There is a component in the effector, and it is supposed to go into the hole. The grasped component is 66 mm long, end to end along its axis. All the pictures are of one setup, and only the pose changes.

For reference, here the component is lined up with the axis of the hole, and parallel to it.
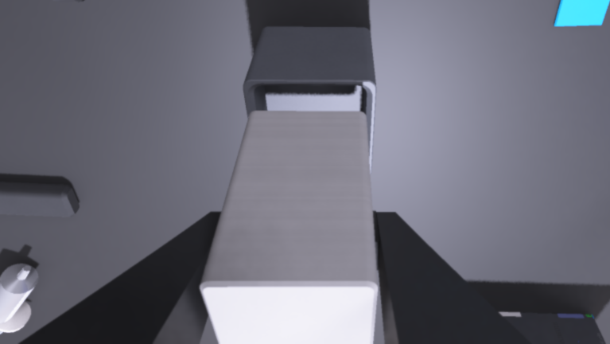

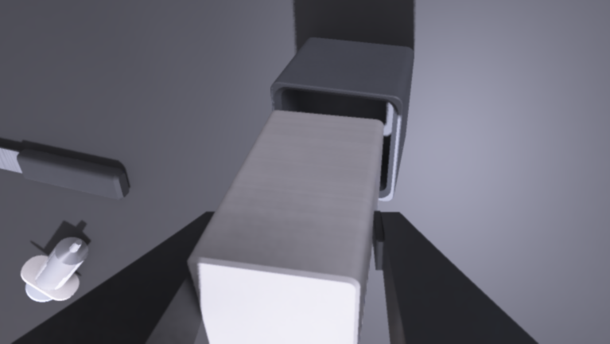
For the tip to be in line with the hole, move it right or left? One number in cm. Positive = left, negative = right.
-0.05
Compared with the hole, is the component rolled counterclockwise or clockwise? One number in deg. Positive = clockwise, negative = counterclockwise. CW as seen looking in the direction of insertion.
0
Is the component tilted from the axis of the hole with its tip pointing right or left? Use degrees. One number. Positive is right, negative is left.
-4
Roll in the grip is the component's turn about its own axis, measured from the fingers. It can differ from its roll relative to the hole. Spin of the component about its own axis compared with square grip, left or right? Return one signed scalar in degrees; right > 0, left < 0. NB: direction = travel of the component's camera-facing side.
0
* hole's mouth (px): [334, 145]
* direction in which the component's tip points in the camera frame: [0.14, -0.55, 0.82]

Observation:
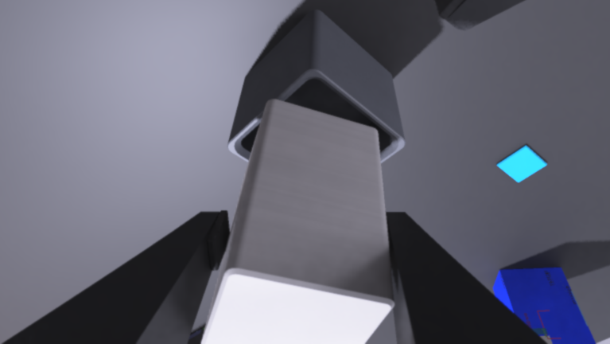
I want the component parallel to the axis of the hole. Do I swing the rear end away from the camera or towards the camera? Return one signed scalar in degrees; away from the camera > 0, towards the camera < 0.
2
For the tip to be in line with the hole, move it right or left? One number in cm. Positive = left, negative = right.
-0.29
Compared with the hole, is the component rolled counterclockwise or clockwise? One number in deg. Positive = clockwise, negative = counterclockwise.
-25
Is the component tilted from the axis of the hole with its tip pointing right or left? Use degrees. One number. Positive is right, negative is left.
2
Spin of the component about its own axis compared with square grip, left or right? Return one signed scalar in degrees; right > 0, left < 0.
20
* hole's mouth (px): [316, 145]
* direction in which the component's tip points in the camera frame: [-0.01, -0.61, 0.79]

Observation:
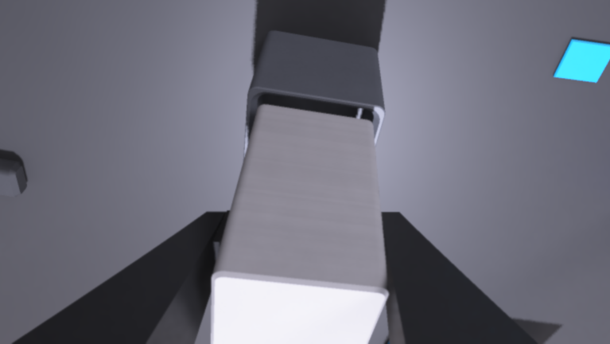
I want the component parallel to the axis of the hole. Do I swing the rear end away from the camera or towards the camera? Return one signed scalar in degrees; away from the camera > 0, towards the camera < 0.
1
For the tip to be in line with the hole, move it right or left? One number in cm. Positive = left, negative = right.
0.01
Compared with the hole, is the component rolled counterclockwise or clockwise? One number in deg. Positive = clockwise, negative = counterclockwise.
0
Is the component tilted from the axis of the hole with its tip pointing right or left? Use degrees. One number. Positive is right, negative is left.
0
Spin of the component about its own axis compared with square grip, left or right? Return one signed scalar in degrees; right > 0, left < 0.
10
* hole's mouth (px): [309, 150]
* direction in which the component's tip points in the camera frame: [-0.01, -0.60, 0.80]

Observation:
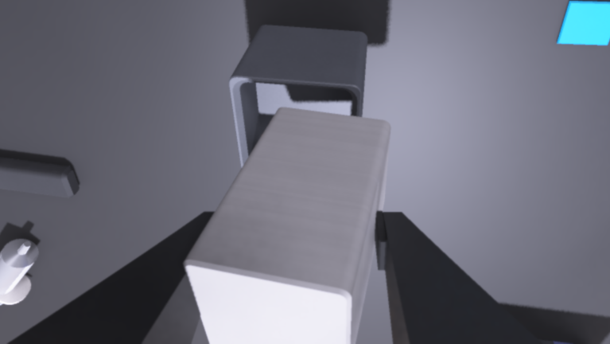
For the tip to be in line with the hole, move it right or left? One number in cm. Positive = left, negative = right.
1.54
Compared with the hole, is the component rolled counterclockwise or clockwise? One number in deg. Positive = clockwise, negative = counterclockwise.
-2
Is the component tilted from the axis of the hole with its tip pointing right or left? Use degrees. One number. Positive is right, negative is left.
7
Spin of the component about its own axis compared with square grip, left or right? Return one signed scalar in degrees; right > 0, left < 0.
0
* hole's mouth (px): [296, 134]
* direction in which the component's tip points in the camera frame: [0.20, -0.58, 0.79]

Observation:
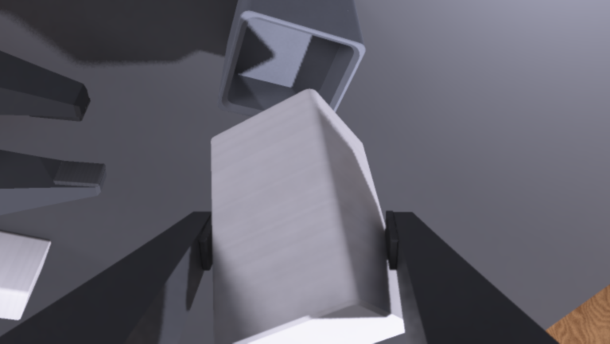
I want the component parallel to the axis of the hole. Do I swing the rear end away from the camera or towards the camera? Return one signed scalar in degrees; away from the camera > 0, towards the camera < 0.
-7
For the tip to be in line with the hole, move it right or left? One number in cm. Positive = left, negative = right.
0.06
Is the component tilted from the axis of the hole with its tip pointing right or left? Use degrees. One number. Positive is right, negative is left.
-6
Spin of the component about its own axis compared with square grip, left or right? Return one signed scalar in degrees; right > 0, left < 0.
-27
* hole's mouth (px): [289, 79]
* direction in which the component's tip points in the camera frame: [-0.20, -0.77, 0.61]

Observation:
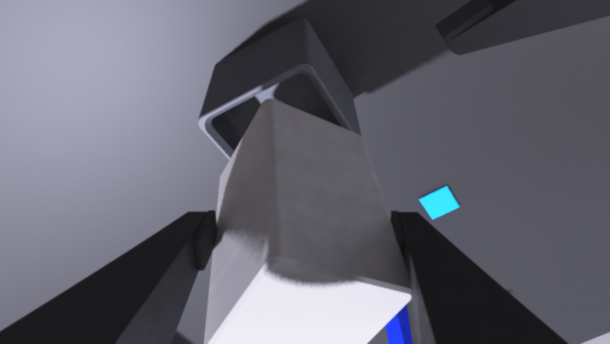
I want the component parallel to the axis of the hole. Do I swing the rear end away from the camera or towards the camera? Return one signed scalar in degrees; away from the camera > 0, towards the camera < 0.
0
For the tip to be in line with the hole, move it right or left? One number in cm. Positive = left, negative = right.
0.25
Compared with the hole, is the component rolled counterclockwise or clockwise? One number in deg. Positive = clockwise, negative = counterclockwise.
-31
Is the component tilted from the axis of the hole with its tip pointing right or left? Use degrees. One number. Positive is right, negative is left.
-3
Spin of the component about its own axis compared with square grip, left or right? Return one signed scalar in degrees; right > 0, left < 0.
31
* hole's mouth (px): [285, 138]
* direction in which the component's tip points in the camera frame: [-0.17, -0.57, 0.80]

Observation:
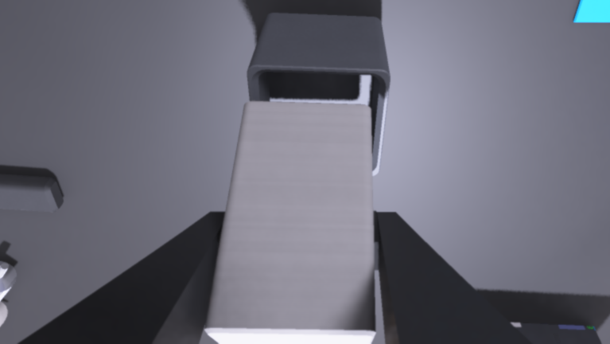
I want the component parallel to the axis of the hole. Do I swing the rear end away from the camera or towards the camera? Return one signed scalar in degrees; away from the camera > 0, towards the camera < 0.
-19
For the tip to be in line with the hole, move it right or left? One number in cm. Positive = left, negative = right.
-0.28
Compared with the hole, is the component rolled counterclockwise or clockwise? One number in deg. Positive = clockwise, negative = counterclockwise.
-1
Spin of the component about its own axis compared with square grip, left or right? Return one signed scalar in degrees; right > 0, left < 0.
1
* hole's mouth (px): [318, 126]
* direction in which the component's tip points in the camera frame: [0.01, -0.83, 0.56]
